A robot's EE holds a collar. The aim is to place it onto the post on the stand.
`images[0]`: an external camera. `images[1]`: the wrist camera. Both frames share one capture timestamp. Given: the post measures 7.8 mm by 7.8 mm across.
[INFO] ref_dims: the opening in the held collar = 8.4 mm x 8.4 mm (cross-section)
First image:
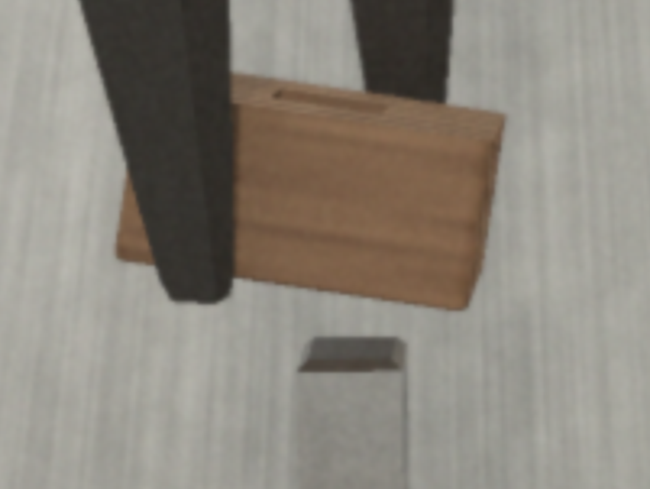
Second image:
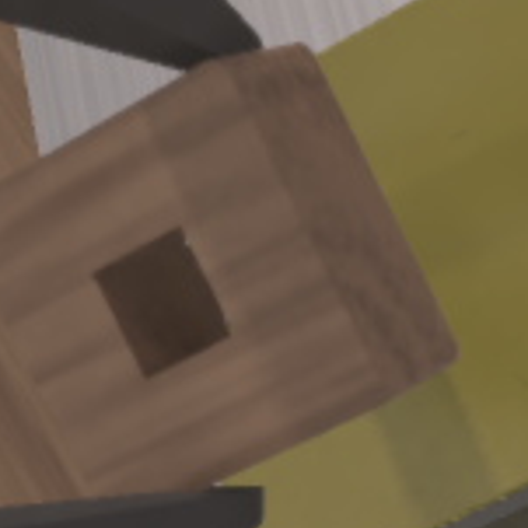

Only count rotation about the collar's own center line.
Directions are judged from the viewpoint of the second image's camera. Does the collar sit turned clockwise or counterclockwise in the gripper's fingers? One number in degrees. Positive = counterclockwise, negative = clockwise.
23
